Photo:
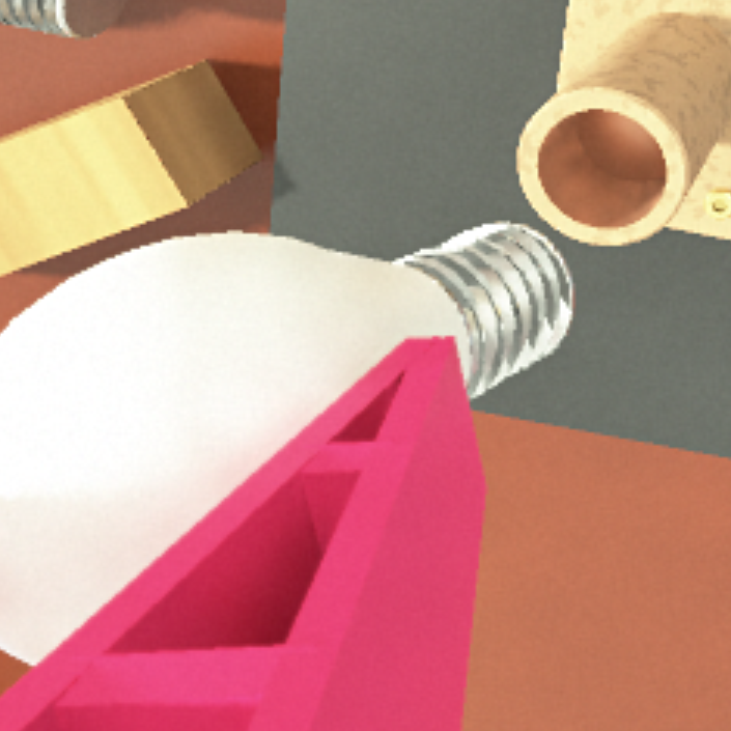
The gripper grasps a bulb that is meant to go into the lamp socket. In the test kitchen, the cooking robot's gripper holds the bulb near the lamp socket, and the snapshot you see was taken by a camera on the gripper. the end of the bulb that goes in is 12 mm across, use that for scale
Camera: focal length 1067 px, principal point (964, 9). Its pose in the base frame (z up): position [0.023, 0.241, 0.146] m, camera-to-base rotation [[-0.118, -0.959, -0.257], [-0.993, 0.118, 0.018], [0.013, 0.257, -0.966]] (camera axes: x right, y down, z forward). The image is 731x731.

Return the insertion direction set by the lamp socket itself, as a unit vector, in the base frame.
[0.00, 0.00, -1.00]

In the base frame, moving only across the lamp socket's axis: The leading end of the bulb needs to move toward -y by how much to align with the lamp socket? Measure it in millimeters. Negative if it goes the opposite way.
-0.4
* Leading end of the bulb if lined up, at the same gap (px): (512, 285)

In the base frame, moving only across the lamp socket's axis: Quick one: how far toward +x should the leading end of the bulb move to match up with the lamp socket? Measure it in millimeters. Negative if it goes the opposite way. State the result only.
+0.4

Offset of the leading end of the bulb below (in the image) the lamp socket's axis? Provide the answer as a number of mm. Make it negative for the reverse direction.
+0.3
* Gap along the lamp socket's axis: 23.6 mm

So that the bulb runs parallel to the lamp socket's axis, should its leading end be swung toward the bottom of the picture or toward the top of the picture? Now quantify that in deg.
9 degrees up

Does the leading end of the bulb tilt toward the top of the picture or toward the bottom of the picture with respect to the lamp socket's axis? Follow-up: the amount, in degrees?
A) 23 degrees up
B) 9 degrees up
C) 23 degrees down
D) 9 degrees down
D
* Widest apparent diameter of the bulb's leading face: 140 px
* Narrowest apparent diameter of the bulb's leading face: 111 px
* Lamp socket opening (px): (602, 169)
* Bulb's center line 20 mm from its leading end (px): (303, 393)
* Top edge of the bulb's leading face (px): (518, 221)
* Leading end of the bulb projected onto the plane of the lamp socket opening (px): (607, 172)

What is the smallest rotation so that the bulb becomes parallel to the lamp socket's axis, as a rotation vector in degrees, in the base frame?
[17, -11, 0]
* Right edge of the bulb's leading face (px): (577, 296)

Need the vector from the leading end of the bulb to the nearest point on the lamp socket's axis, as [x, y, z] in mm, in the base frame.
[0.4, 0.4, 0.0]
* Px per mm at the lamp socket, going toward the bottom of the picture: 9.0
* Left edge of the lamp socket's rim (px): (537, 170)
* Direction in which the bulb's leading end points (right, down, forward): [0.30, -0.09, 0.95]
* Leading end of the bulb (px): (518, 289)

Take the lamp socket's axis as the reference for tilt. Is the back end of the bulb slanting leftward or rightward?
It slants leftward.

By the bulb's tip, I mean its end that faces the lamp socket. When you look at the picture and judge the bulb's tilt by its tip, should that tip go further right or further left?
The tip should go further left.
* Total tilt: 20 degrees
